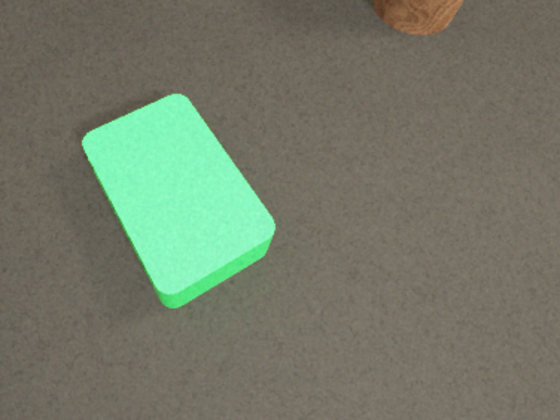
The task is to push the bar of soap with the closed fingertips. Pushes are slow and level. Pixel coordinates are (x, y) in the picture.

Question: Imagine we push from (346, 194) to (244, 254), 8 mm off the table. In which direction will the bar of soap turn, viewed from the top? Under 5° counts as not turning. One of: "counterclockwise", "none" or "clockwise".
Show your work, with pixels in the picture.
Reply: In the picture, it goes mostly left.
The center of mass is at (175, 193).
The push's line passes below the center of mass.
Pushing left, below the center of mass, turns it clockwise.
Answer: clockwise
